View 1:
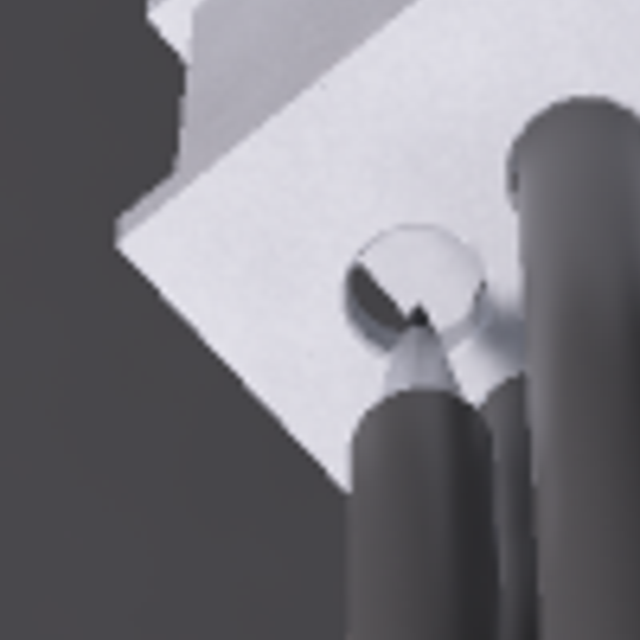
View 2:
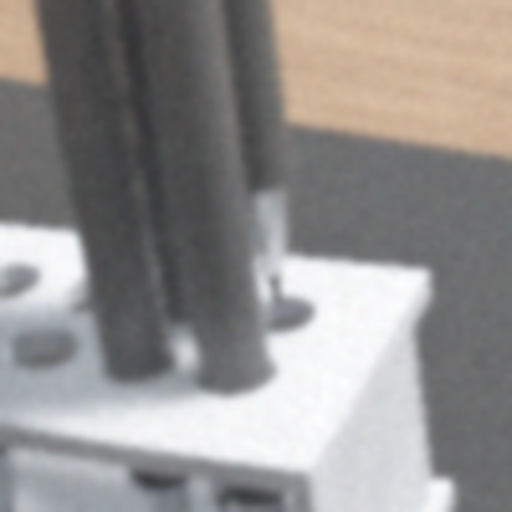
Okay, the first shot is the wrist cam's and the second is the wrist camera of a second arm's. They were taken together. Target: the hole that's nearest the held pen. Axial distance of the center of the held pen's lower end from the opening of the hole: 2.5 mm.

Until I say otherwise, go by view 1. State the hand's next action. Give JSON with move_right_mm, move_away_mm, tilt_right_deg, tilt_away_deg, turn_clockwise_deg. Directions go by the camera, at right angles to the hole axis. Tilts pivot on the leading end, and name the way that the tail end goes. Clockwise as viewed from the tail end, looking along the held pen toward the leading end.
{"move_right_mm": 0.0, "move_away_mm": 0.2, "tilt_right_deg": 0, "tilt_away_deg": 0, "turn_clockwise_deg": 0}
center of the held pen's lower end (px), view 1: (418, 310)
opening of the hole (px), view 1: (418, 296)
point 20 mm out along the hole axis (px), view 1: (420, 438)
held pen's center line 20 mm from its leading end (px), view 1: (421, 453)
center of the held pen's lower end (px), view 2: (277, 299)
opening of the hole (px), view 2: (279, 313)
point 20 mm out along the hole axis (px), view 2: (260, 191)
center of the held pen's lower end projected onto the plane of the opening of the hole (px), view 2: (280, 314)
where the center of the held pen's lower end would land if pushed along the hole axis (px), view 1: (418, 293)
